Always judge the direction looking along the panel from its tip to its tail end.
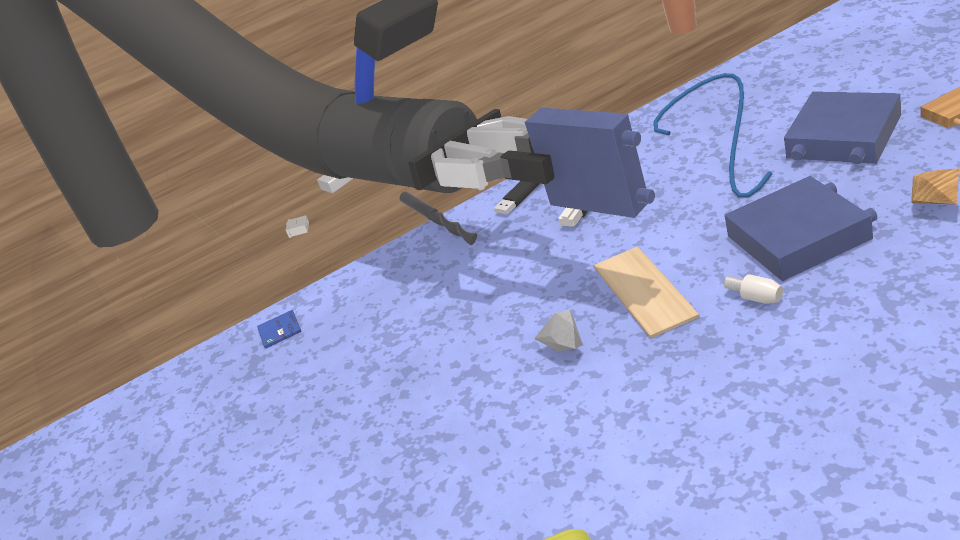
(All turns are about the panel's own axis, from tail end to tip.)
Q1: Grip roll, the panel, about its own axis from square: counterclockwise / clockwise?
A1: counterclockwise
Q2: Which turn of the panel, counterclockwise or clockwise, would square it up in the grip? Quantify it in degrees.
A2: clockwise, 8°
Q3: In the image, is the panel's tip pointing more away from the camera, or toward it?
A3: toward
